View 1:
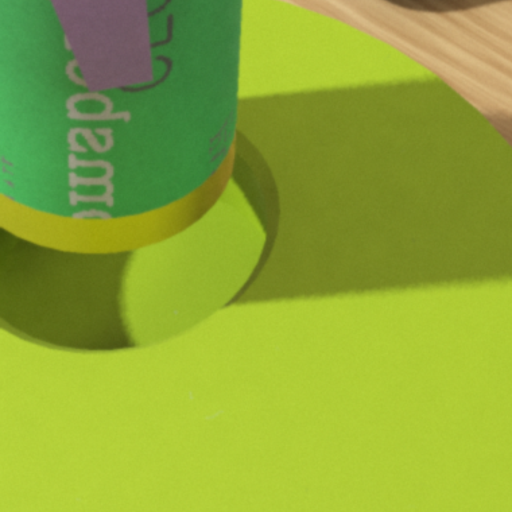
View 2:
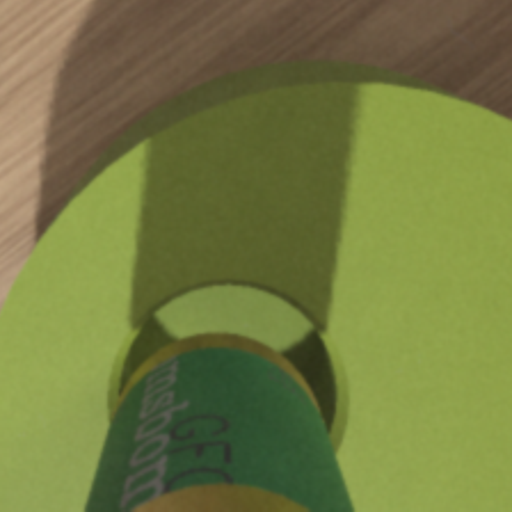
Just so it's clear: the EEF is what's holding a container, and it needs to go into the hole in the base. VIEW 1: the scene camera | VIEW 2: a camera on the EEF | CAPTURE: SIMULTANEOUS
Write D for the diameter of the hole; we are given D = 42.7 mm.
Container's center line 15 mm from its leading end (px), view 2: [217, 492]
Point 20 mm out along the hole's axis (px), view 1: [92, 129]
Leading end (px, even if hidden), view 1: [96, 157]
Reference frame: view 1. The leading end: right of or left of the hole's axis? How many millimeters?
Left, 0.4 mm
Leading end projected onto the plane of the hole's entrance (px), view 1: [109, 209]
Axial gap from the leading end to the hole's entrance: 11.4 mm
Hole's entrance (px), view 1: [115, 220]
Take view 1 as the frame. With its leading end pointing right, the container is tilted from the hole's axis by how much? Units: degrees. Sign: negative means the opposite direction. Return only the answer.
-9
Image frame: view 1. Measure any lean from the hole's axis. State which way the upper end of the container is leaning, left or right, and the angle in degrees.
Right, 9 degrees
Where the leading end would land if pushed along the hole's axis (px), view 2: [216, 403]
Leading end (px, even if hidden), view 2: [216, 443]
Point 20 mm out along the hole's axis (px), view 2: [231, 474]
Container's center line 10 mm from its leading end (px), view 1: [95, 108]
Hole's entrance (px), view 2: [228, 400]
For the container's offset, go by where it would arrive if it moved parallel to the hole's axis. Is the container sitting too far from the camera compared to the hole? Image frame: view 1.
Yes
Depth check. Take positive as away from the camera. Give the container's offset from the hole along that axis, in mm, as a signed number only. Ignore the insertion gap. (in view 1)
+2.4
